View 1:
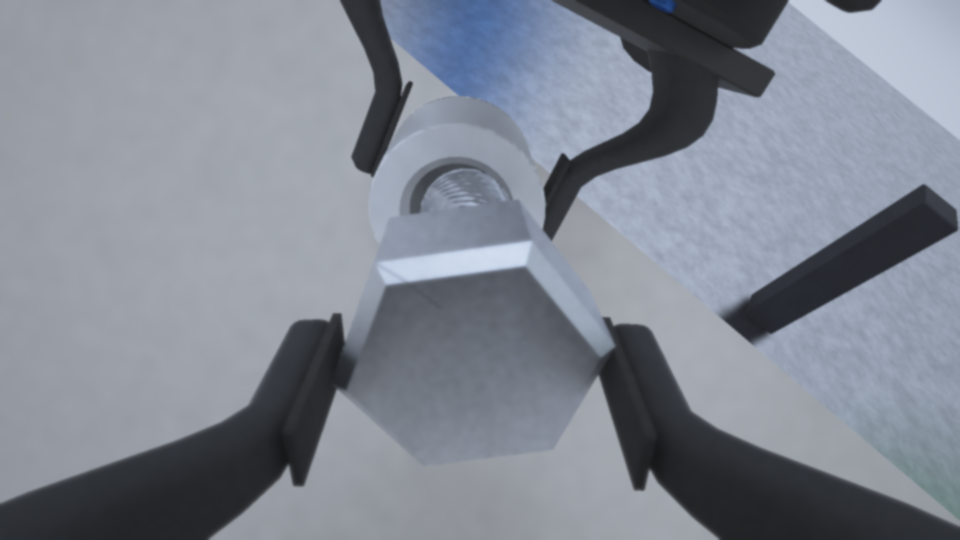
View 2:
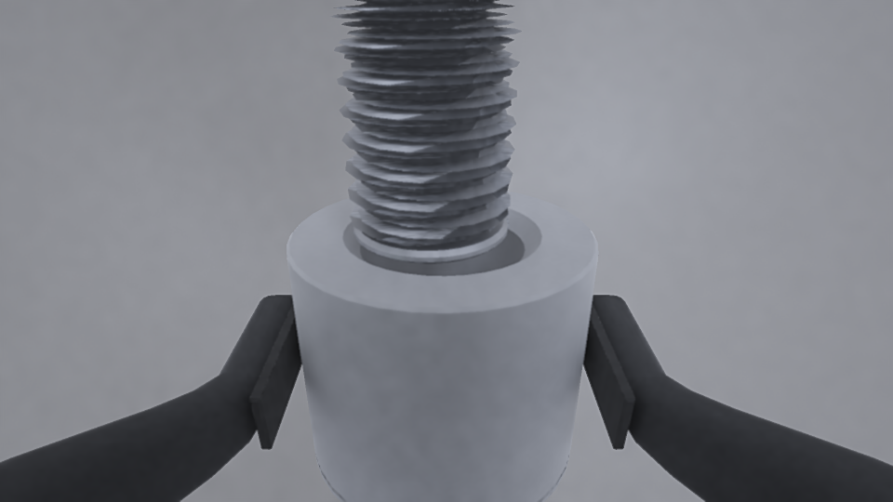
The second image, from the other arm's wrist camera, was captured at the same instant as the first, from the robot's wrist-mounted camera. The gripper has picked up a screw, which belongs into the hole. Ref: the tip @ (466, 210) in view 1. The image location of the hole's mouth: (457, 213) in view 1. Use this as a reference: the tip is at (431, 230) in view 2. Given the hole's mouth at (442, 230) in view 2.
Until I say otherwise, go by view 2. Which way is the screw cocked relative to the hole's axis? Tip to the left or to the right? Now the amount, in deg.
0 degrees

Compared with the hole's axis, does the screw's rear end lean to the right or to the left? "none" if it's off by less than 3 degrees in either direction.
none

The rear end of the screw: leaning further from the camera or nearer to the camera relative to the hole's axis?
nearer

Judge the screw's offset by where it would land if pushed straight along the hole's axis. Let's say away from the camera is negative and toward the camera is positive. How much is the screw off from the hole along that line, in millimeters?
+1.7 mm

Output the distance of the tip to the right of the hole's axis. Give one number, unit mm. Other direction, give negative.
-1.4

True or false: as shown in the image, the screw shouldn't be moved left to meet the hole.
True

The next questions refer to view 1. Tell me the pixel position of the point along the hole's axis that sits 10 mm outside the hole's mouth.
(455, 230)

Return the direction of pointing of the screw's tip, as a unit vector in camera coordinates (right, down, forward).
[-0.03, -0.44, 0.90]

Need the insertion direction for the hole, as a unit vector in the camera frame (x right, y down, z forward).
[-0.01, -0.46, 0.89]

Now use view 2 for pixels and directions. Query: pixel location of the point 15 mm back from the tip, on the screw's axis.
(428, 109)

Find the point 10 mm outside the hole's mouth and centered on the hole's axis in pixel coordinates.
(442, 154)

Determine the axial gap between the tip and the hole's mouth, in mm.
0.8

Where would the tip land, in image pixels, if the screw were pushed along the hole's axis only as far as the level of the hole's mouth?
(431, 236)

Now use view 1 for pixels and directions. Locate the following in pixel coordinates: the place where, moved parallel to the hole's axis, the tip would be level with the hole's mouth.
(466, 209)
